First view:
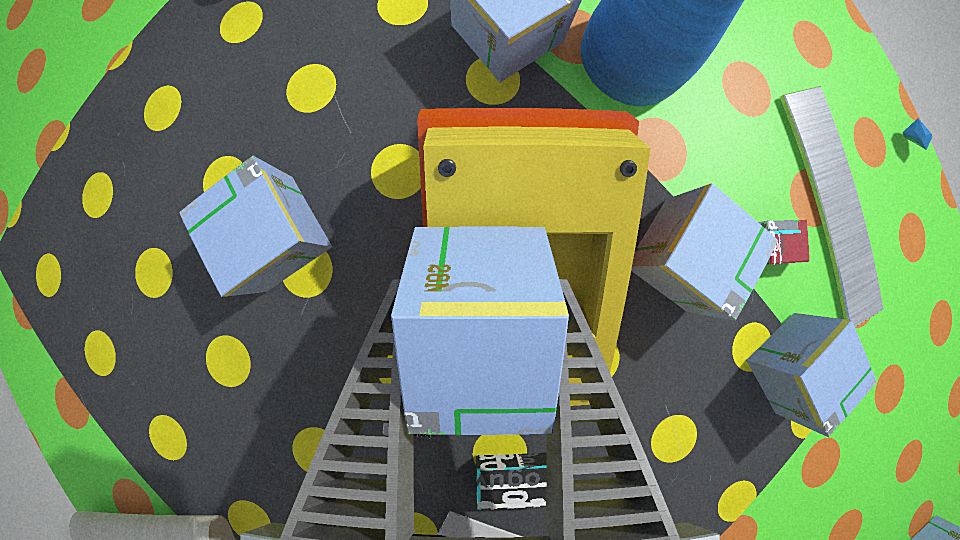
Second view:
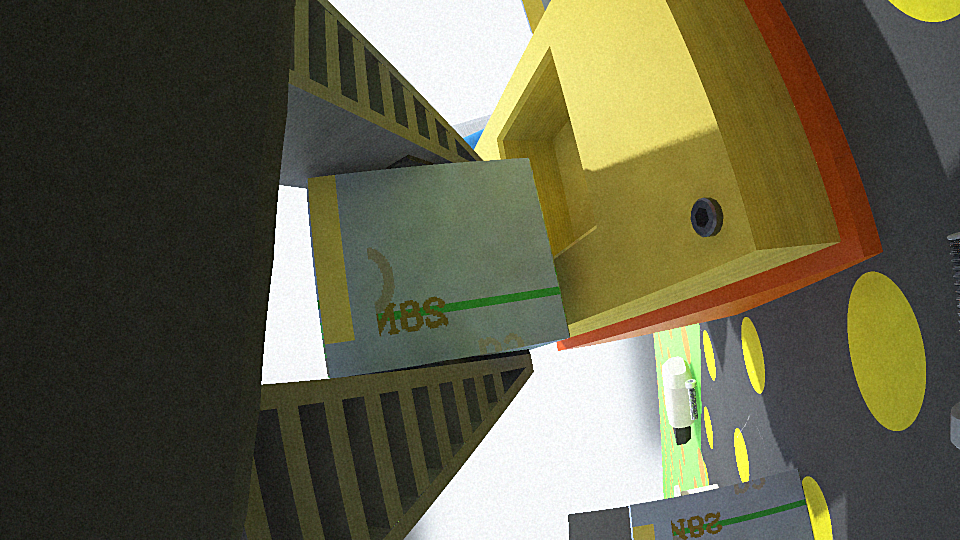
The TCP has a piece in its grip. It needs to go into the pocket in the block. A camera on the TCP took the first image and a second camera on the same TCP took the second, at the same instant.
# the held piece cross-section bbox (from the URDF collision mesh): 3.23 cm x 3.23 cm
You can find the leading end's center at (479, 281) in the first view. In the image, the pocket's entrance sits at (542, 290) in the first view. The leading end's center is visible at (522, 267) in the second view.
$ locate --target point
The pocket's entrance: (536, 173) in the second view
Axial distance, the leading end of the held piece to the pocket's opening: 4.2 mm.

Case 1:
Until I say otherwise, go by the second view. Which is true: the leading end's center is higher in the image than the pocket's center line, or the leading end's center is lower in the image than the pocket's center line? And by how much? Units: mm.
18.7 mm lower

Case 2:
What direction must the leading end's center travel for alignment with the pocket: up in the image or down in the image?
Up

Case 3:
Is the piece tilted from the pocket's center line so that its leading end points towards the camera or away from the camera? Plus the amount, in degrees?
1° towards

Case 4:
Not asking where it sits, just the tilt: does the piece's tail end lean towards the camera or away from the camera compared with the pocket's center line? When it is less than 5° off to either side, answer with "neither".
neither

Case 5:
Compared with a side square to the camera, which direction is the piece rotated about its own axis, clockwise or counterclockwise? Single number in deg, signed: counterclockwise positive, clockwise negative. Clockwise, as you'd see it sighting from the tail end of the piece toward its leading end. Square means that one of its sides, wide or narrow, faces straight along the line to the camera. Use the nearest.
12

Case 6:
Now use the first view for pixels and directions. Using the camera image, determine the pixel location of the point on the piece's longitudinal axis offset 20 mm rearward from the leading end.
(479, 326)

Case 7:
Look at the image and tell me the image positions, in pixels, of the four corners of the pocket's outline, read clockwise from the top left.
(481, 237), (608, 235), (593, 334), (481, 338)

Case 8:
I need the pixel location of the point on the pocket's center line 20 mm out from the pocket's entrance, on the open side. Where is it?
(554, 335)

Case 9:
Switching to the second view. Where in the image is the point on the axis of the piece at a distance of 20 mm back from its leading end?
(423, 281)

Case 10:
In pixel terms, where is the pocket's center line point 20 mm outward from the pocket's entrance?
(438, 176)

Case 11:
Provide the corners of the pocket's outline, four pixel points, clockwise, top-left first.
(549, 53), (592, 224), (523, 275), (498, 140)

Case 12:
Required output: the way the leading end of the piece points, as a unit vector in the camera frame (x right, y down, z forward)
[0.96, -0.13, 0.25]

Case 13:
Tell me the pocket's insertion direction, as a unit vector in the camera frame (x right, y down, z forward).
[0.96, -0.09, 0.27]

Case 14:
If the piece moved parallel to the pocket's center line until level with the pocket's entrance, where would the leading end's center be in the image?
(541, 265)

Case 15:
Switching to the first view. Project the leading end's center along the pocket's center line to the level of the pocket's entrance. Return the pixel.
(479, 273)
